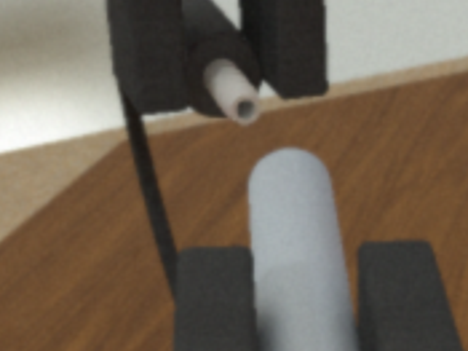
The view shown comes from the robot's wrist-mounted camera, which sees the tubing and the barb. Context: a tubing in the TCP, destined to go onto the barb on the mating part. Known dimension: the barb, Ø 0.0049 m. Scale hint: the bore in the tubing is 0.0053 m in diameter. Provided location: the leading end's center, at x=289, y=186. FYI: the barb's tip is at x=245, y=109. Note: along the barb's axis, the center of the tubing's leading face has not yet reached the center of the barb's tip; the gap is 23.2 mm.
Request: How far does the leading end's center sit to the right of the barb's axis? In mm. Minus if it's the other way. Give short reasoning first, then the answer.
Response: Leading end at x=289, y=186, barb at x=245, y=109
Gap along the axis ≈ 23.2 mm
Pushed straight on, it lands at x=243, y=123
Its miss has a component of 2.9 px to the left
Scale that way ≈ 7.84 px/mm
Offset = 2.9 / 7.84 = 0.4 mm
Final answer: -0.4
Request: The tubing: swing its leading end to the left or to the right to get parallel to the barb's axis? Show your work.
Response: Leading end at x=289, y=186
30 mm back along its center line: x=303, y=305
If it were straight, that would be at x=369, y=294
The difference has a component of 64.6 px to the left
At about 10.25 px/mm, that's 64.6 / 10.25 = 6.3 mm
Its rear end leans asin(6.3 / 30) = 12° that way, so its leading end points to the right
Final answer: left
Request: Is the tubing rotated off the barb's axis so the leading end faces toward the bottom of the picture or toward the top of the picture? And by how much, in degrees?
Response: up, 1°
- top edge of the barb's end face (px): x=245, y=94
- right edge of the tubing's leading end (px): x=330, y=186
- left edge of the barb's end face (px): x=230, y=110
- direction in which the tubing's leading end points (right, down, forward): [-0.03, -0.46, 0.89]
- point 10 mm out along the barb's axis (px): x=264, y=134
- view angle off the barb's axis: 22°
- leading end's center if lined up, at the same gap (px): x=293, y=171
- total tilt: 12°
